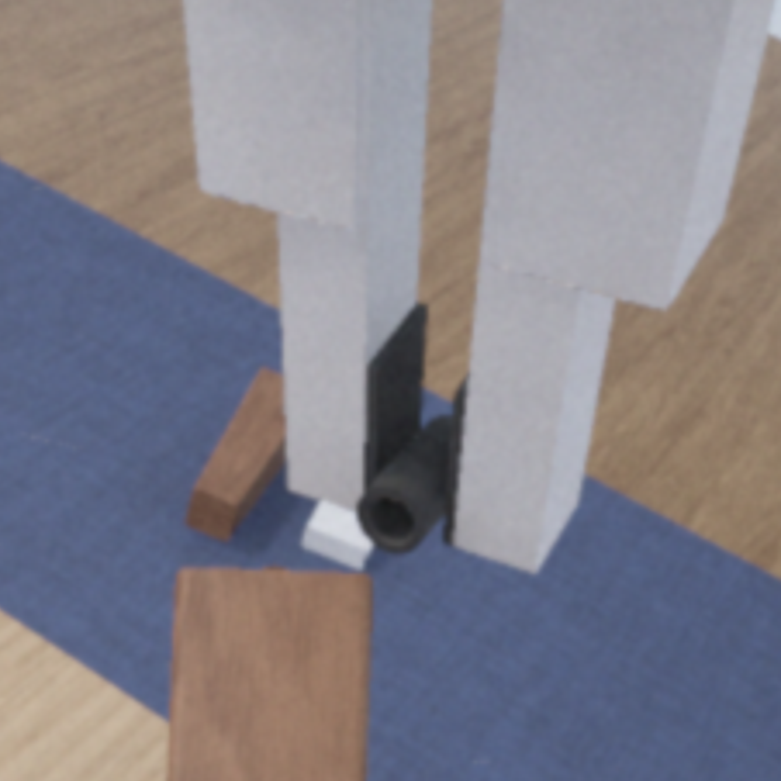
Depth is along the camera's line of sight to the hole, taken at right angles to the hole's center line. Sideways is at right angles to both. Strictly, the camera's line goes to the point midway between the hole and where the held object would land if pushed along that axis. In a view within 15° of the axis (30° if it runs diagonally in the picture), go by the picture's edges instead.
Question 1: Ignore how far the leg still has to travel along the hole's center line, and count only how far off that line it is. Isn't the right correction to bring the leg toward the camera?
Yes
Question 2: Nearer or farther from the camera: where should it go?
nearer
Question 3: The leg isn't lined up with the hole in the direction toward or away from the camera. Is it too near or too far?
Too far
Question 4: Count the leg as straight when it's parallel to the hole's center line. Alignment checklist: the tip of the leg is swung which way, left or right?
left
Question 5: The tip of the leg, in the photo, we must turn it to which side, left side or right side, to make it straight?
right
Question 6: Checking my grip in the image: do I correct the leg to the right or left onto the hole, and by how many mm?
Right, 7 mm
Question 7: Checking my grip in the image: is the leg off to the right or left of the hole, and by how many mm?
Left, 7 mm
